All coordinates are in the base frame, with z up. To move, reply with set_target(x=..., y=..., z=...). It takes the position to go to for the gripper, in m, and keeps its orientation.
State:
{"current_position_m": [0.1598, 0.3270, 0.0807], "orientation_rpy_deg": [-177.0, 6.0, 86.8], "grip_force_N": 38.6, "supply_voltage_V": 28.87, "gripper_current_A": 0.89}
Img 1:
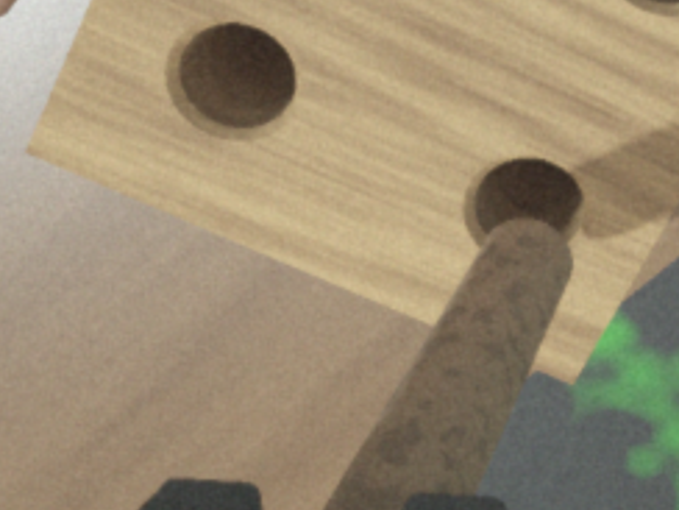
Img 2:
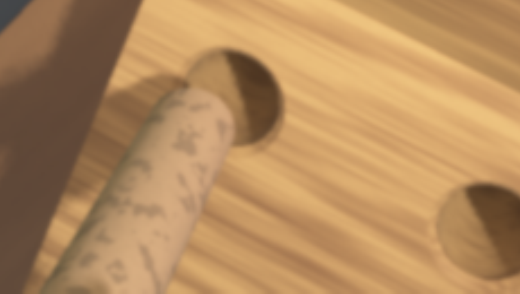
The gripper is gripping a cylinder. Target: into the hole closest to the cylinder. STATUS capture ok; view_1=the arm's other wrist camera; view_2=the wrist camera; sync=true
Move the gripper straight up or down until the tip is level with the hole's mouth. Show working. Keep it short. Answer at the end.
Now at [0.1598, 0.3270, 0.0807]
Move by [0.0000, 0.0000, -0.0079]
x: 0.1598 + 0.0000 = 0.1598
y: 0.3270 + 0.0000 = 0.3270
z: 0.0807 - 0.0079 = 0.0728
So: set_target(x=0.1598, y=0.3270, z=0.0728)
